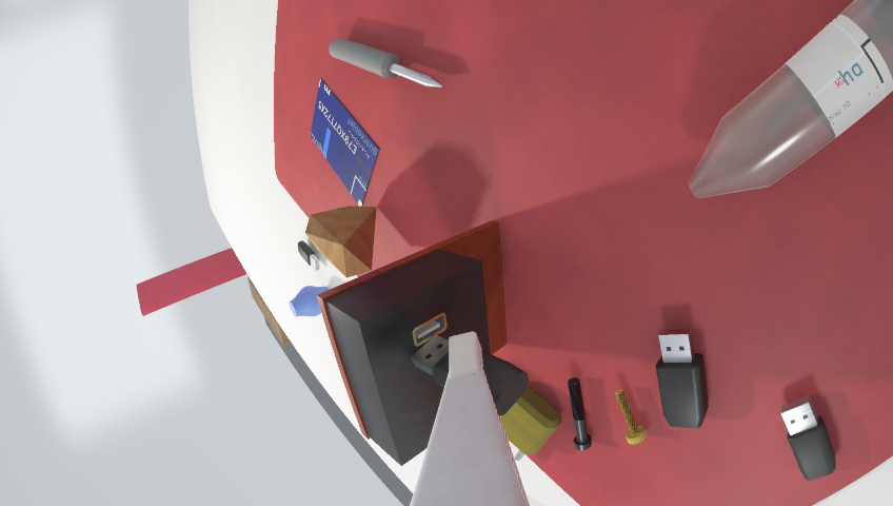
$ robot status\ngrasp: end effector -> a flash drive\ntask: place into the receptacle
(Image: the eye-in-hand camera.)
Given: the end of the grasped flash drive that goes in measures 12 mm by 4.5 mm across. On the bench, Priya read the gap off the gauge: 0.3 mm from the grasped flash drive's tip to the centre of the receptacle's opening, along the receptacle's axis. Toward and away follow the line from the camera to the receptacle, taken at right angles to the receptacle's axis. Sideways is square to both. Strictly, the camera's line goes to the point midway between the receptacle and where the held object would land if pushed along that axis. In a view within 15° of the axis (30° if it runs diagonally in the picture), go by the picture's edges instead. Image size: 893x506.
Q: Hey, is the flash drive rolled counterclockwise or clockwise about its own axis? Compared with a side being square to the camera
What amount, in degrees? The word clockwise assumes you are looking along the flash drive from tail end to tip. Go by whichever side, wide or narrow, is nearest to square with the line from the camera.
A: Clockwise, 28°
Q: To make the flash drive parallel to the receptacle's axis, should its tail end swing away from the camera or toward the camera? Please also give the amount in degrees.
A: Away, 1°
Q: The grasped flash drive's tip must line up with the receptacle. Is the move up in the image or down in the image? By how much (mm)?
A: Up, 7 mm
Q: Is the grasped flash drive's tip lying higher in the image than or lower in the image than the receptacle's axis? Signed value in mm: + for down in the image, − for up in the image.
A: 7
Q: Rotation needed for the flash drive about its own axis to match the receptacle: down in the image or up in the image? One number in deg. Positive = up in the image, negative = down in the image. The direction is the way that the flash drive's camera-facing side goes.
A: 13
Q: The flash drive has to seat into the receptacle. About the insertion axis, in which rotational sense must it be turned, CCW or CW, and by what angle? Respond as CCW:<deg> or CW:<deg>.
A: CW:13
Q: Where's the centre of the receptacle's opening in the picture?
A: (430, 329)
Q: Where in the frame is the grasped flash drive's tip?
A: (425, 350)
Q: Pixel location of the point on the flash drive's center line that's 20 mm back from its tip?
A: (468, 371)
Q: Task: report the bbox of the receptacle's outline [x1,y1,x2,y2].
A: [414, 314, 445, 344]
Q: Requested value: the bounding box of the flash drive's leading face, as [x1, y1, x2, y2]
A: [410, 334, 439, 366]
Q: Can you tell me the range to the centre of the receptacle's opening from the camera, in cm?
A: 12.9 cm
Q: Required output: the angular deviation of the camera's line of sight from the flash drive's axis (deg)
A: 46°
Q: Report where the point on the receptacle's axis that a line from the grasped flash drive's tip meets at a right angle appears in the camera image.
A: (430, 329)
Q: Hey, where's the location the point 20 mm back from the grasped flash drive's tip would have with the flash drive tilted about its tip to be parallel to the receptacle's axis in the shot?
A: (468, 373)
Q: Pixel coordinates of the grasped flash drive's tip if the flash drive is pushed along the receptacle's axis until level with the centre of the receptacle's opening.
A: (424, 349)
